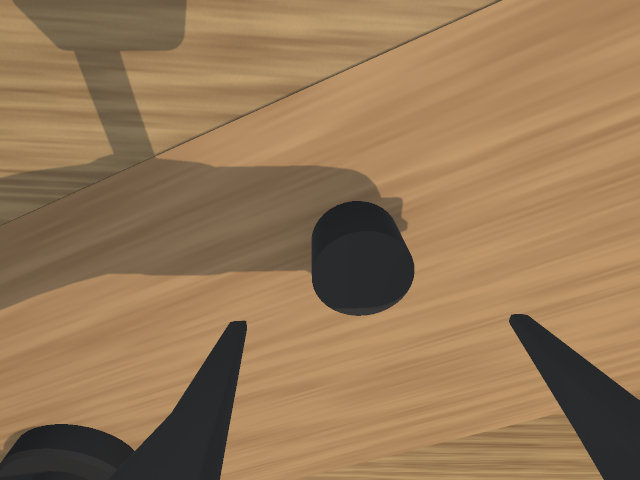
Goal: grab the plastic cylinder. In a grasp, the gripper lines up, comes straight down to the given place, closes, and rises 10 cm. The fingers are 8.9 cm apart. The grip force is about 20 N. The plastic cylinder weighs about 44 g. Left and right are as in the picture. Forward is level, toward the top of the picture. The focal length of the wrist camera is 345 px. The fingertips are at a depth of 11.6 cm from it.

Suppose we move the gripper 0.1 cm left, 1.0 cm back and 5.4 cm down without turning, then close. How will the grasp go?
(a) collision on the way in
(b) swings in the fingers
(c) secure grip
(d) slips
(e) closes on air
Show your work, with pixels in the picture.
Open fingertips: (264, 262) and (447, 258)
Their height above the table: 1.2 cm
Way in: clear.
The fingers overlap it by 1.9 cm from their tips.
Width at the pads: 4.3 cm
Once gripped, the pads press on it head-on.
Weight: about 44 g
Center of mass: (358, 257), 0.4 cm horizontally from the middle of where it's gripped
The pads can hold that.
Answer: c

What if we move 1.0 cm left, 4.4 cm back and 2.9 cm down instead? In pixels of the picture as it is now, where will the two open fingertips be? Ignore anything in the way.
(244, 352) and (432, 347)

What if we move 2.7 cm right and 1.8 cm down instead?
(325, 289) and (554, 284)
